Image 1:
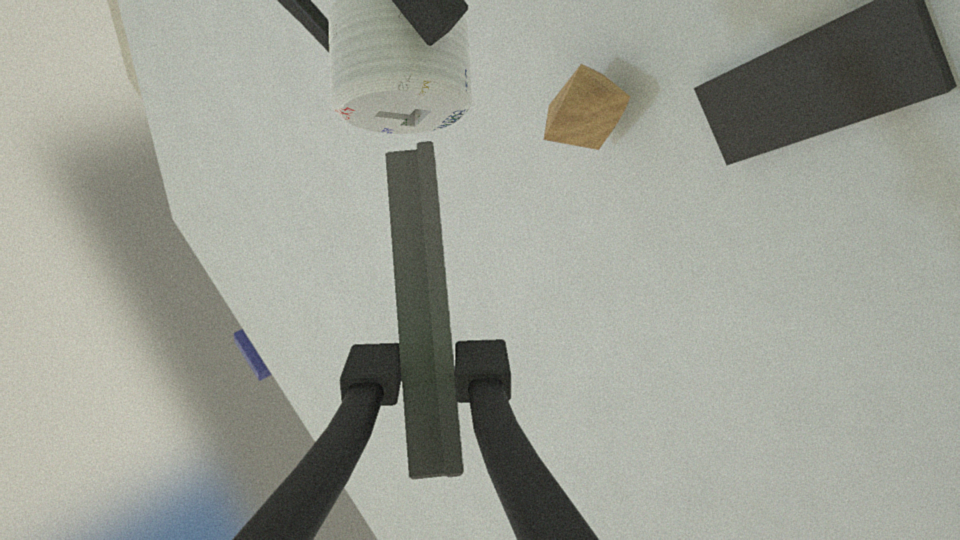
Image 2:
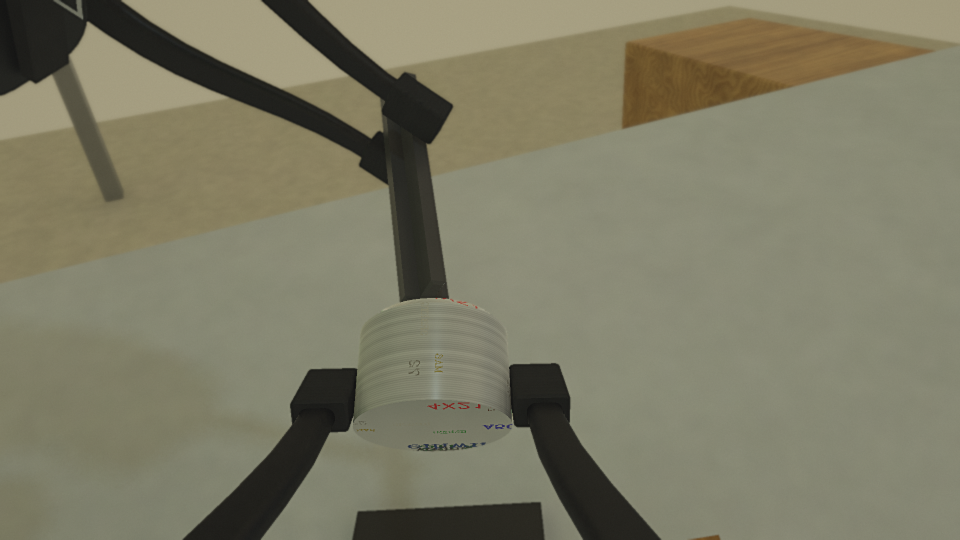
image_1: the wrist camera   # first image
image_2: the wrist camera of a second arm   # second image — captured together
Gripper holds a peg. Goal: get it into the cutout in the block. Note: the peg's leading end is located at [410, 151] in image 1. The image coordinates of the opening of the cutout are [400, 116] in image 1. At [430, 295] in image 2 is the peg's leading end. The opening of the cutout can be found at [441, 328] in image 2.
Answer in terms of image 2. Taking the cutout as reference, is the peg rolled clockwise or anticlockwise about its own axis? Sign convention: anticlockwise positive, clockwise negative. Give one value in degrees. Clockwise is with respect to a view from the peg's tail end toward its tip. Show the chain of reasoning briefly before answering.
Across its tip, its midline runs from [410, 294] to [449, 297]
Matched to the cutout, that would run from [409, 298] to [451, 293]
So it's rolled about 24° anticlockwise
Answer: 24
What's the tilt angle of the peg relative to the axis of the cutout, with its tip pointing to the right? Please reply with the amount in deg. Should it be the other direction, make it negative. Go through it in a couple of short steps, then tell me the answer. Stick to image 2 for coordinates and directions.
Tip at [430, 295]
30 mm back along its center line: [417, 194]
If it were straight, that would be at [432, 193]
The difference has a component of 14.7 px to the left
At about 3.96 px/mm, that's 14.7 / 3.96 = 3.7 mm
Its tail end leans asin(3.7 / 30) = 7° that way, so its tip points to the right
Answer: 7
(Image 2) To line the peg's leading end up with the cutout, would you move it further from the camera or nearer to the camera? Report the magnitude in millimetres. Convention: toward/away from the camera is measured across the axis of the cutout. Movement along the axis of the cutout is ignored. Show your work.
Image 2: tip at [430, 295], cutout at [441, 328]
Image 1: tip at [410, 151], cutout at [400, 116]
Let g be the gap along the axis, d the offset away from image 2's camera, and s the offset to the right in image 2
s ≈ -2.6 mm
In image 2 it looks 7.5 mm out along the axis: 0.89 g - 0.45 d = 7.5
In image 1 it looks 1.9 mm across the axis (right is positive): 0.96 d - 0.27 s = 1.9
Solving: g = 9.1 mm, d = 1.2 mm
Answer: 1.2 mm nearer
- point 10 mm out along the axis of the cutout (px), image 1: [401, 158]
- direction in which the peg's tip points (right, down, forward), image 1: [-0.10, -0.97, 0.22]
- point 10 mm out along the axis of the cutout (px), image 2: [441, 289]
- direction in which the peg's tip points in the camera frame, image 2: [0.15, 0.84, -0.53]
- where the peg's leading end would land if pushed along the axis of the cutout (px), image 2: [429, 331]
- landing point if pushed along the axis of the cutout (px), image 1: [408, 113]
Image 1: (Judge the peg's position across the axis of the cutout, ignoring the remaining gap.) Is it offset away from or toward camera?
Toward
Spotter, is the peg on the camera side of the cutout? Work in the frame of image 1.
Yes
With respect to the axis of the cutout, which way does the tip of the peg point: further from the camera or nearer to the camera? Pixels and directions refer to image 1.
further
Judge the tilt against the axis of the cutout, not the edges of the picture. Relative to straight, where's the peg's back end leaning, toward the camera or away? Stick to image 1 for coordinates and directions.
It's leaning toward the camera.
